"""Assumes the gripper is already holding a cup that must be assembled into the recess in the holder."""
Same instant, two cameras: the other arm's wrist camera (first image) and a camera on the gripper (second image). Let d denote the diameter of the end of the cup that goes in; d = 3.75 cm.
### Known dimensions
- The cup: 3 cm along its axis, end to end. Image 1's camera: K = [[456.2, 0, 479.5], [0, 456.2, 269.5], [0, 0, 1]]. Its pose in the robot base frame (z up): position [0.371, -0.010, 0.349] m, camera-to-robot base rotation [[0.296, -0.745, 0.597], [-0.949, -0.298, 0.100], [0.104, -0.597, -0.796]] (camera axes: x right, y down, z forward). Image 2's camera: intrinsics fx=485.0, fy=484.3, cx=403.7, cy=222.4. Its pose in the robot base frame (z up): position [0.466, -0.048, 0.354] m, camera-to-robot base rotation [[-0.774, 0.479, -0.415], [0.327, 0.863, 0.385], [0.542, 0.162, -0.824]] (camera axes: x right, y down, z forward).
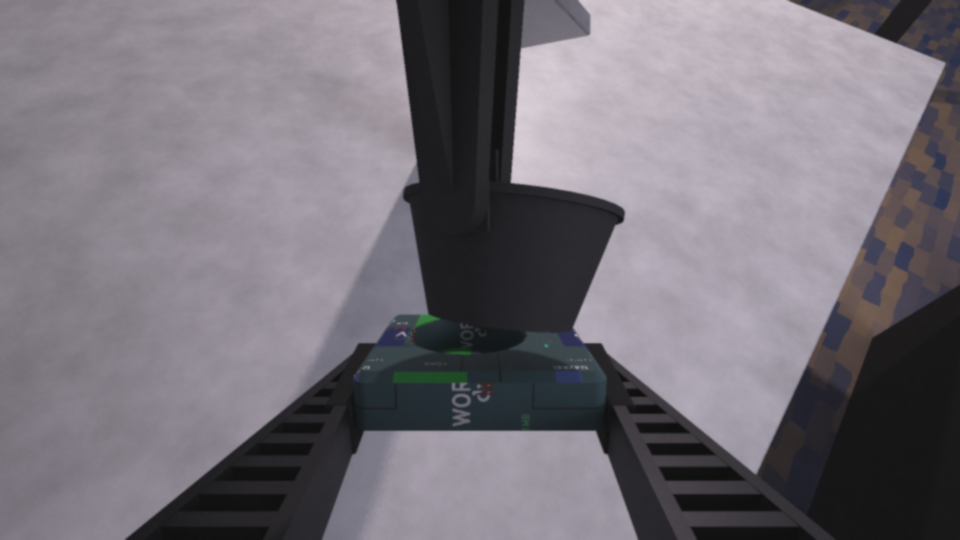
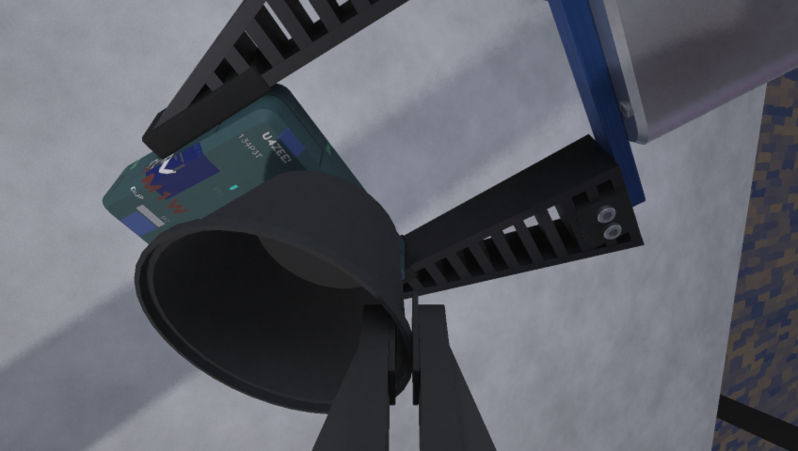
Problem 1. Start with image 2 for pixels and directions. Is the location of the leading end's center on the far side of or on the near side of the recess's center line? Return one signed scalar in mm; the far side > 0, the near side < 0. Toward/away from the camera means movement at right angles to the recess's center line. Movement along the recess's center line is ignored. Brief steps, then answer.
Image 2: leading end at (324, 235), recess at (258, 262)
Image 1: leading end at (499, 320), recess at (467, 333)
Let g be the gap along the axis, d the offset away from image 2's camera, and s the offset to the right in image 2
s ≈ 14.7 mm
In image 2 it looks -10.4 mm out along the axis: 0.74 g + 0.67 d - 0.04 s = -10.4
In image 1 it looks 8.3 mm across the axis (right is positive): -0.65 d - 0.76 s = 8.3
Solving: g = 13.9 mm, d = -30.0 mm
=> -30.0
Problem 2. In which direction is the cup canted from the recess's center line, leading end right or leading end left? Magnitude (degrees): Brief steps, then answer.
Leading end at (324, 235)
30 mm back along its center line: (273, 334)
If it were straight, that would be at (305, 338)
The difference has a component of 31.6 px left
At about 5.18 px/mm, that's 31.6 / 5.18 = 6.1 mm
Its back end leans asin(6.1 / 30) = 12° that way, so its leading end points right
=> 12° right
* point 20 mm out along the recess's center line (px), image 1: (467, 274)
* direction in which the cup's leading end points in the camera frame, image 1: [-0.11, 0.99, 0.00]
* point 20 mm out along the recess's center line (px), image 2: (241, 316)
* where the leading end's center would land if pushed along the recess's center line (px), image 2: (330, 199)
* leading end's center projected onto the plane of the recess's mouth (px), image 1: (499, 371)
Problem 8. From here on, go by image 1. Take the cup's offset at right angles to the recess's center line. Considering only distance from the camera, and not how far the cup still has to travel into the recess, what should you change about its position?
Move it farther from the camera
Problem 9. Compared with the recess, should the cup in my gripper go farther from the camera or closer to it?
It should go farther from the camera.
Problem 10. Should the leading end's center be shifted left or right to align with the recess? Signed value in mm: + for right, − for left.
-9.4
